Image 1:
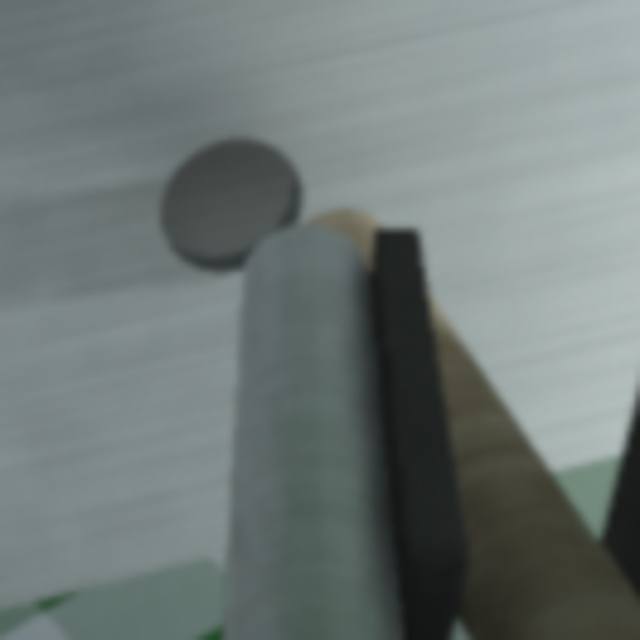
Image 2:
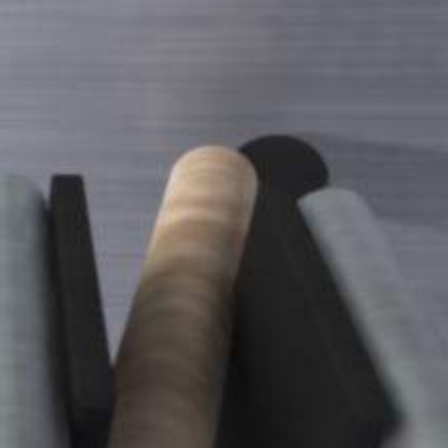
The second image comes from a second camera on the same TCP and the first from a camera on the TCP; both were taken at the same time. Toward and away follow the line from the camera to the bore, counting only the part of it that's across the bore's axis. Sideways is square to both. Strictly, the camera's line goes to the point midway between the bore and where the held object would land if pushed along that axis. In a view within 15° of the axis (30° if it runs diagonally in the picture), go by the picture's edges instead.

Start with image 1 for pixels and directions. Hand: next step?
Move the held dowel 3.4 mm left and 3.5 mm toward the camera. Then push it straight in.
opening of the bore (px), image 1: [232, 207]
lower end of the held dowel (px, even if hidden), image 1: [333, 259]
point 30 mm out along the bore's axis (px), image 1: [406, 532]
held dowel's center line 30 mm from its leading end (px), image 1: [547, 612]
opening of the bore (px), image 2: [274, 182]
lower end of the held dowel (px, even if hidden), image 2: [213, 182]
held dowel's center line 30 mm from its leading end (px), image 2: [159, 412]
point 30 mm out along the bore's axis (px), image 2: [243, 402]
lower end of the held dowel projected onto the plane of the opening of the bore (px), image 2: [219, 157]
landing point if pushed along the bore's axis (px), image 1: [310, 222]
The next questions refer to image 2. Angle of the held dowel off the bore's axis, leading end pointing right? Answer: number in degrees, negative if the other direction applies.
0
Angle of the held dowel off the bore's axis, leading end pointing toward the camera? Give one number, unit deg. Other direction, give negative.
0
